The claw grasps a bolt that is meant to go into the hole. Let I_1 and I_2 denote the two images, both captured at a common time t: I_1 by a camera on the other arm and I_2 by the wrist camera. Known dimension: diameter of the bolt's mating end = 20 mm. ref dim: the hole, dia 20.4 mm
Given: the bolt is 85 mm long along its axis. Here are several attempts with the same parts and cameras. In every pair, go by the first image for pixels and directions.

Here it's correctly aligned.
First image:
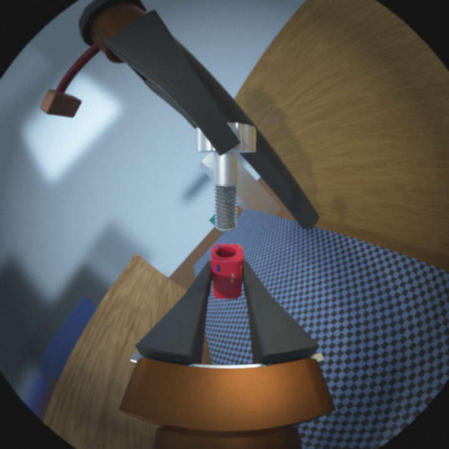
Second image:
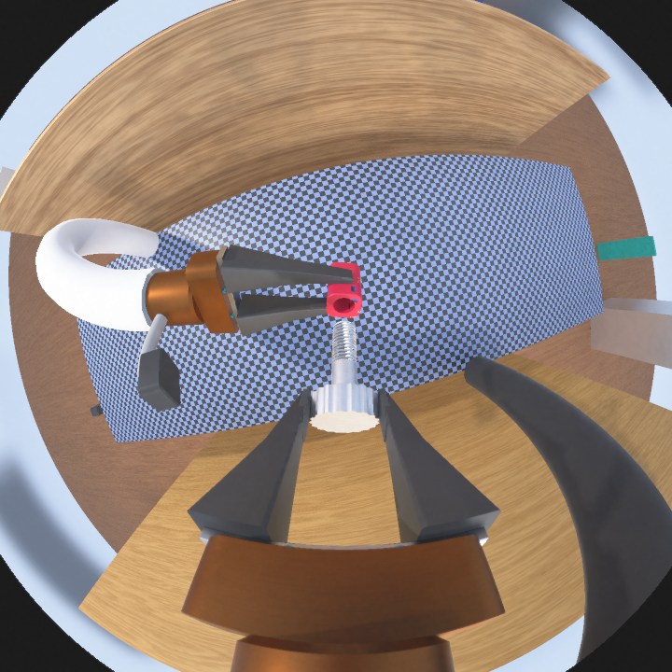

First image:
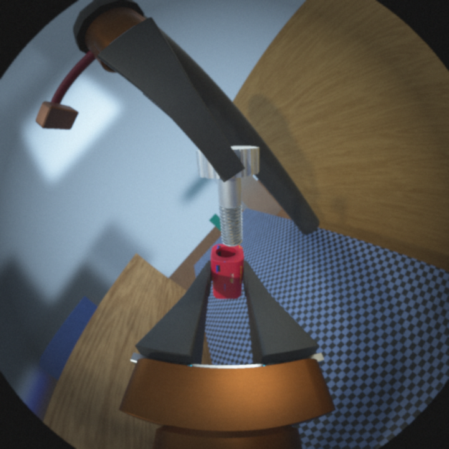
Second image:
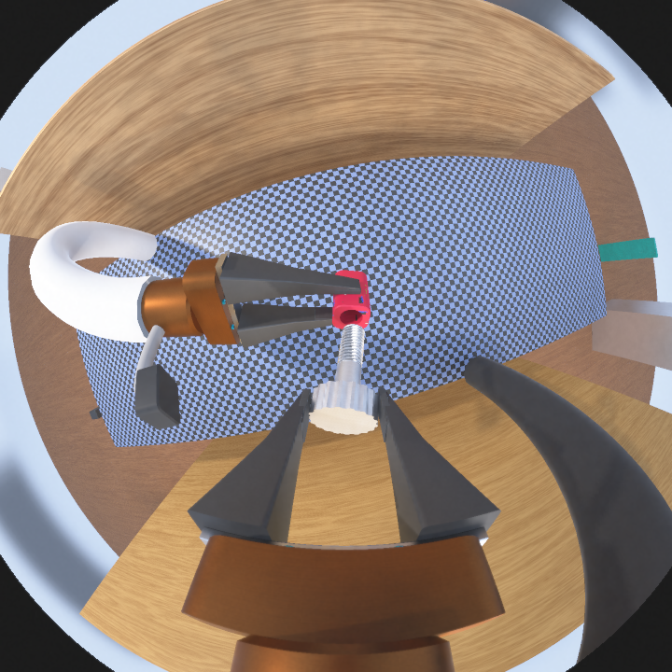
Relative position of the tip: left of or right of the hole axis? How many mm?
5.9 mm right
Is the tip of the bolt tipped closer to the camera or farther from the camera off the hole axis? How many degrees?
7° farther
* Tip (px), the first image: (232, 241)
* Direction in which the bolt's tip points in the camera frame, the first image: [0.06, 0.87, 0.49]

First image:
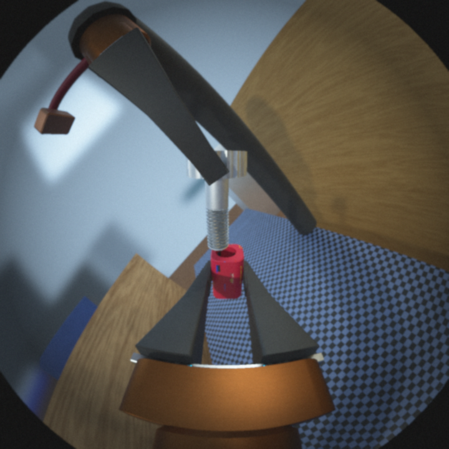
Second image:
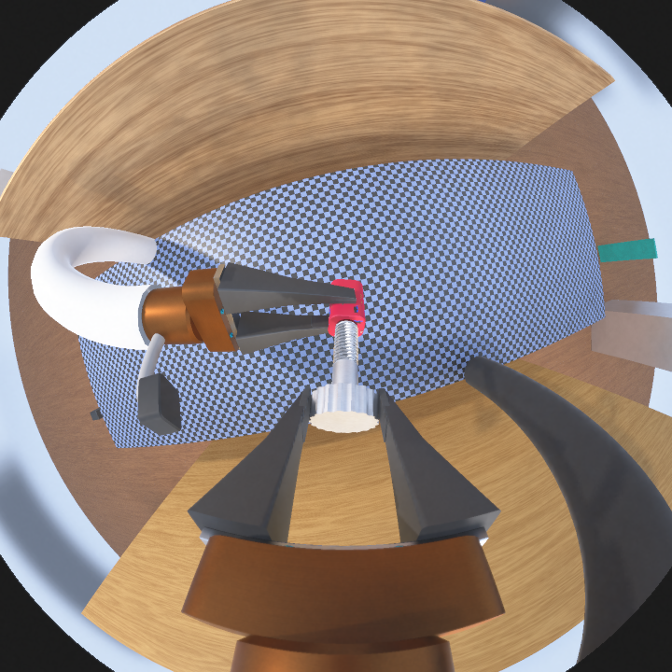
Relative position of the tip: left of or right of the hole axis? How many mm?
7.4 mm left
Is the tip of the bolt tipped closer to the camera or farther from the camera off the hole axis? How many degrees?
2° farther
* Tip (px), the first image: (218, 245)
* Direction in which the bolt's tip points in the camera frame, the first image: [0.00, 0.91, 0.41]

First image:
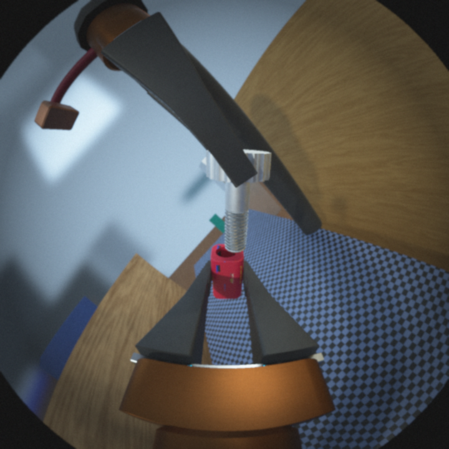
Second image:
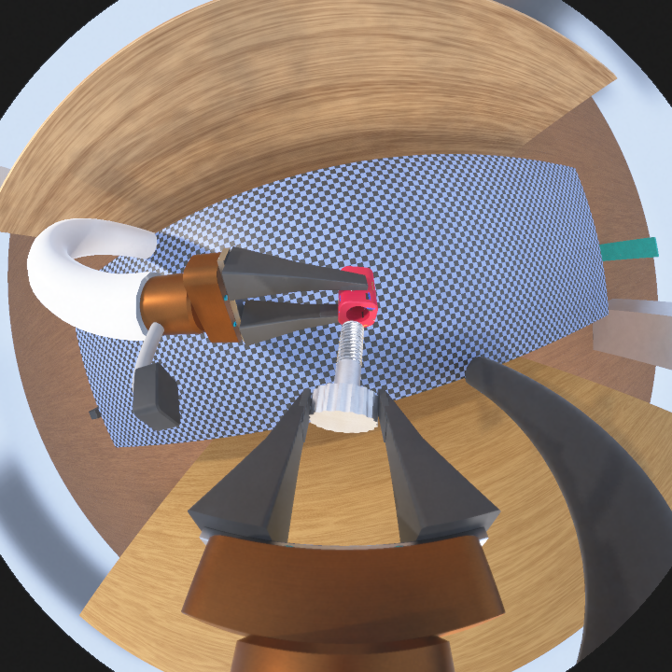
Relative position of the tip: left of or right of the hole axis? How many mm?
8.7 mm right
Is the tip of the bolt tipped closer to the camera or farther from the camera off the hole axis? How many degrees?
6° farther
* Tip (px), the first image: (235, 246)
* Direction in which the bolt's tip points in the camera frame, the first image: [-0.01, 0.88, 0.47]

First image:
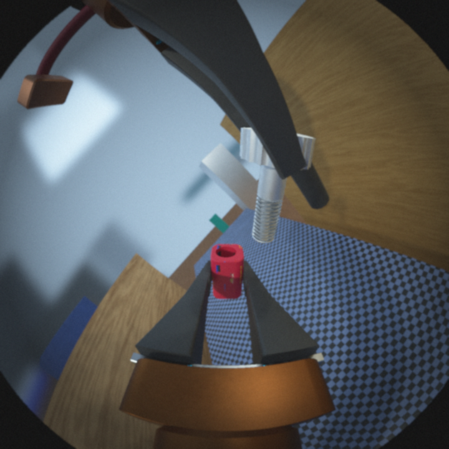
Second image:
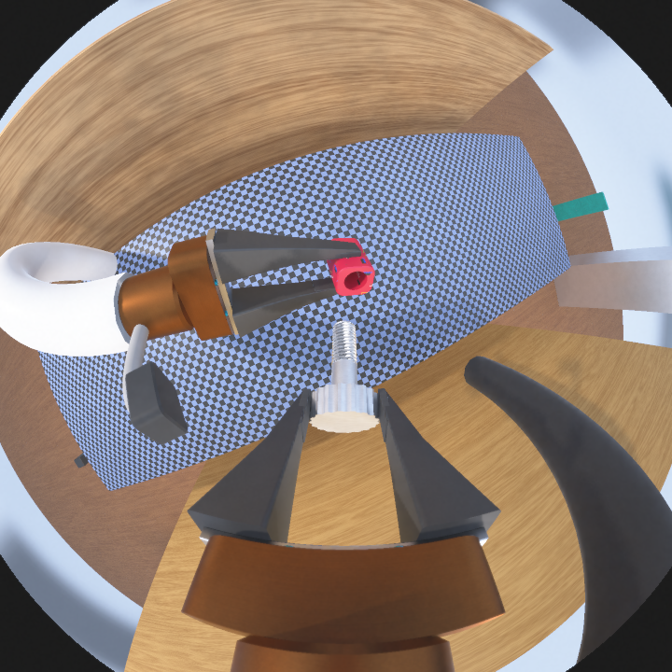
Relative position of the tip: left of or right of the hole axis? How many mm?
33.1 mm right
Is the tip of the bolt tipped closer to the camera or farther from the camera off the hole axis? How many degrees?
13° farther
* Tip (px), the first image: (263, 236)
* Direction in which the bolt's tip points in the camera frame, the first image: [-0.02, 0.81, 0.58]

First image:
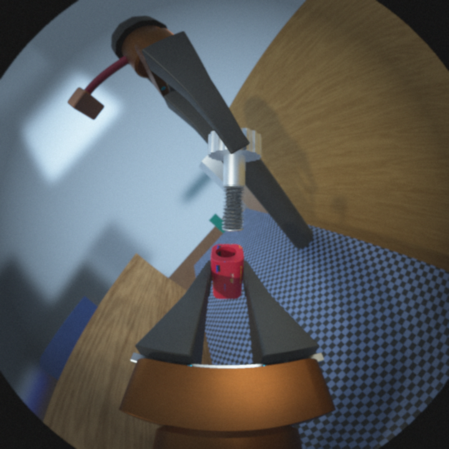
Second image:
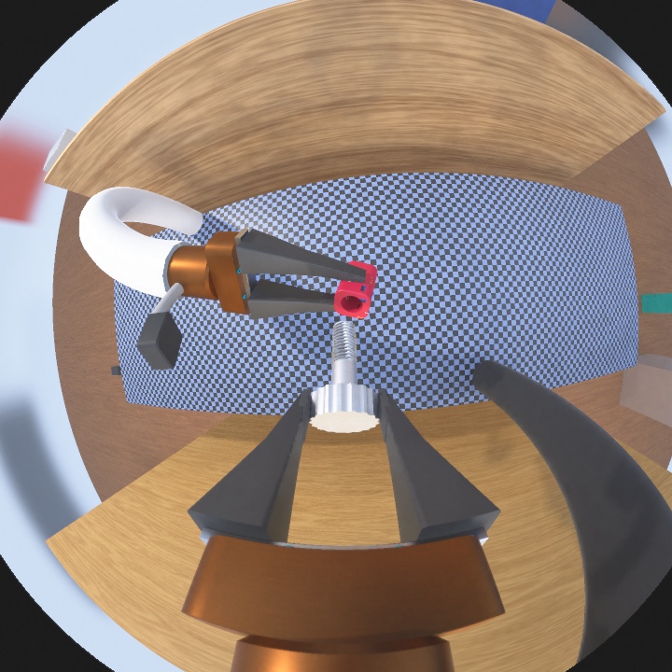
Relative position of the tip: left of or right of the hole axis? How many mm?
6.2 mm right
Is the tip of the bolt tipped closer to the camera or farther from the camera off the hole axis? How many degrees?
13° closer
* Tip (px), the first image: (232, 229)
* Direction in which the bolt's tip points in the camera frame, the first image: [-0.02, 0.99, 0.16]
